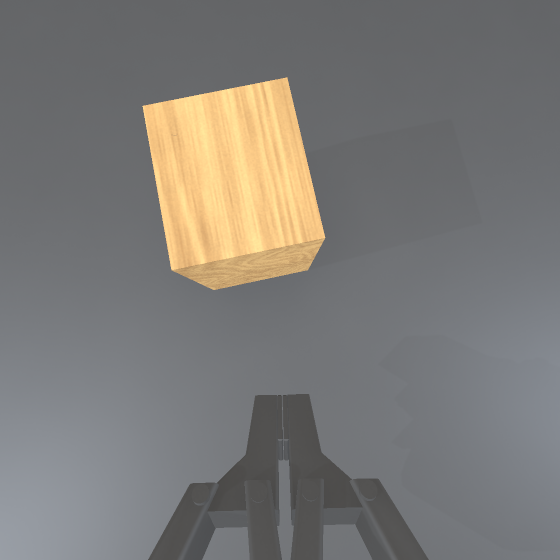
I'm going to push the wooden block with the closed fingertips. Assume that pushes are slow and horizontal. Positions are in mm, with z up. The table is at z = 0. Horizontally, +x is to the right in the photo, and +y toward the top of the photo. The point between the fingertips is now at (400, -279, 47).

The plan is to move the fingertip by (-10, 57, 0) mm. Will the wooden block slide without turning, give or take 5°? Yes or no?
Yes
